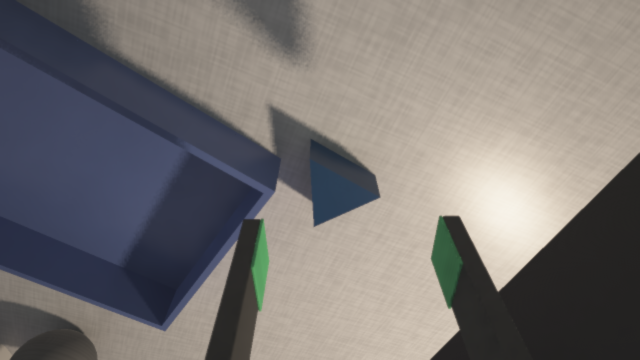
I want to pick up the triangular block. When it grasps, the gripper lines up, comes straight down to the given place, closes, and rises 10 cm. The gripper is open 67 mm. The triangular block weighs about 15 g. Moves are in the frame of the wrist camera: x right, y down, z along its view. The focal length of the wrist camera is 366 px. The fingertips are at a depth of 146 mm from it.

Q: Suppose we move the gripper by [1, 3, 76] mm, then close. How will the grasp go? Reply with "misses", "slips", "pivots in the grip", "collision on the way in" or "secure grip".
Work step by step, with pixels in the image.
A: Open fingertips: [286, 224] and [396, 222]
Their height above the table: 3 mm
Way in: clear.
Between the pads: nothing. They close 2 mm to the side of it.
Answer: misses

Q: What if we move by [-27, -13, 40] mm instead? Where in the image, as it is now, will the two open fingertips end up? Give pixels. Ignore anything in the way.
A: [224, 201] and [356, 199]

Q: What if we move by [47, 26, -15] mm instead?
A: [391, 318] and [579, 316]

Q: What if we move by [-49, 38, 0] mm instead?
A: [144, 335] and [311, 333]

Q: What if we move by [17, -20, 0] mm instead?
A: [308, 189] and [476, 186]
